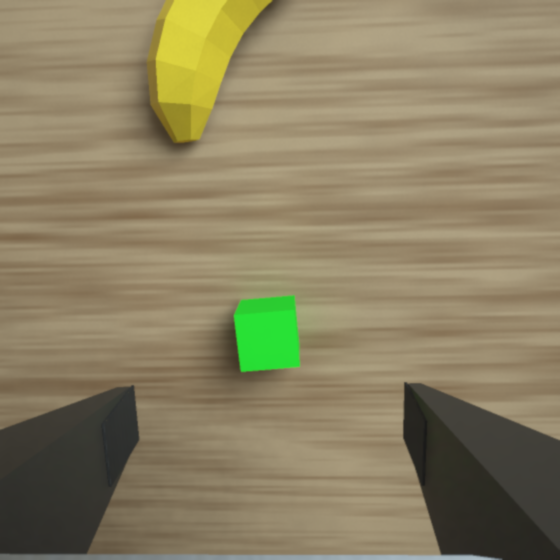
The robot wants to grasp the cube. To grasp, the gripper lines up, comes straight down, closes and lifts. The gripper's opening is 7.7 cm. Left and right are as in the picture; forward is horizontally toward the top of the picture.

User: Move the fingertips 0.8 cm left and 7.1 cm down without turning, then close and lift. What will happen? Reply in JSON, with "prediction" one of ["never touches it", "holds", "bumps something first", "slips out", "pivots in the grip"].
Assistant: {"prediction": "never touches it"}

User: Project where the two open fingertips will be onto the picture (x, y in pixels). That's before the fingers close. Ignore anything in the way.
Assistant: (170, 333) and (348, 330)
